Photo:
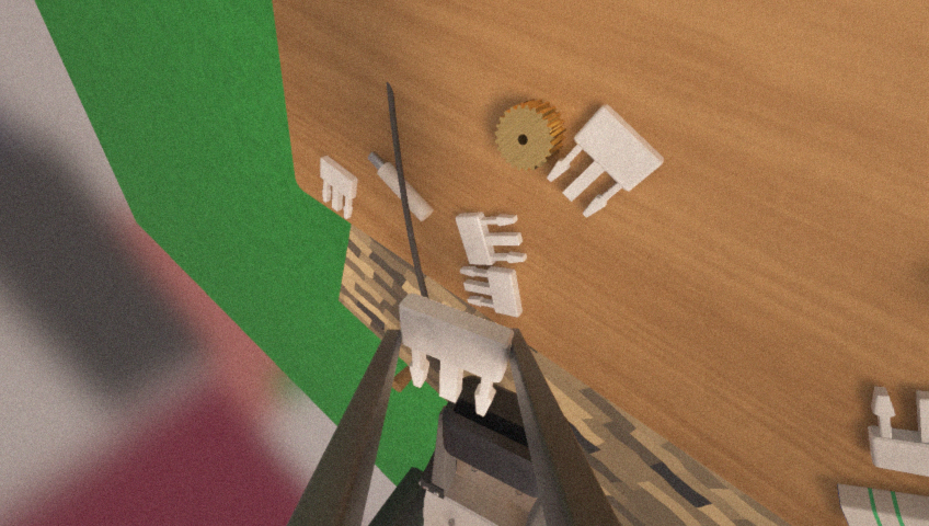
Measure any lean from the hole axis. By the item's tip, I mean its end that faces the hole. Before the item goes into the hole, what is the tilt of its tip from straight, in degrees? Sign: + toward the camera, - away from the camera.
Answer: +3°

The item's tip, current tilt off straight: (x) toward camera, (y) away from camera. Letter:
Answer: x

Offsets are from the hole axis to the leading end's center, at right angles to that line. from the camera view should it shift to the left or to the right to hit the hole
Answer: to the right

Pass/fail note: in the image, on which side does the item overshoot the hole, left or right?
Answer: Left

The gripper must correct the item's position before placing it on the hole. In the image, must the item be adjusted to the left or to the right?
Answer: To the right

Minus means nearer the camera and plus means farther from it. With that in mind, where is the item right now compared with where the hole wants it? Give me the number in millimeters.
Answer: +6 mm

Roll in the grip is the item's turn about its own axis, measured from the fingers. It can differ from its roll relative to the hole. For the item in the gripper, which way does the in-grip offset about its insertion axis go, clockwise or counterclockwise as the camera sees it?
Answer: clockwise
